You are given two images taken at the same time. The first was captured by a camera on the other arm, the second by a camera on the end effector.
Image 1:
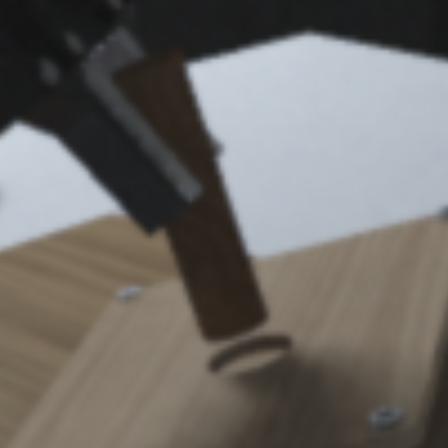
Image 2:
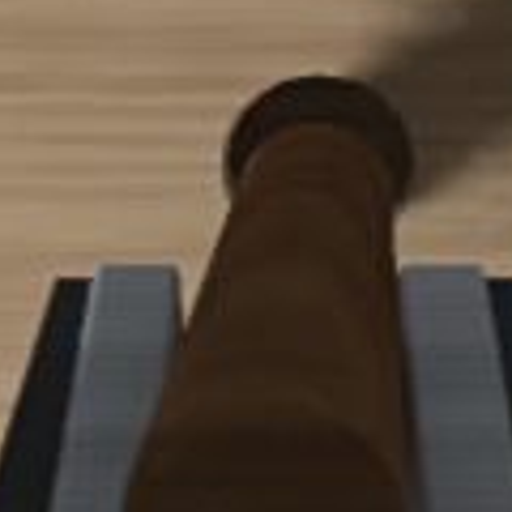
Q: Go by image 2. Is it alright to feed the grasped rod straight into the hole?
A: Yes. It's lined up and straight, so guide it straight in.
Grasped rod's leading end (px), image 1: (235, 326)
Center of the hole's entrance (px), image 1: (249, 352)
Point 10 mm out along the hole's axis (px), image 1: (235, 309)
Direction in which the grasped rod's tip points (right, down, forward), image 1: [0.36, 0.86, 0.37]
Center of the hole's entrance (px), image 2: (318, 168)
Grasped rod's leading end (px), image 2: (315, 197)
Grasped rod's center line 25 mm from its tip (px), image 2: (300, 294)
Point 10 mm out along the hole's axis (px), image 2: (312, 197)
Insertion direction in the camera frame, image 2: [0.07, -0.32, 0.95]
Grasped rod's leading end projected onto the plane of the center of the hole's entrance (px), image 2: (319, 179)
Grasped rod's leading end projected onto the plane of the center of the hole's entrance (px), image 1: (244, 354)
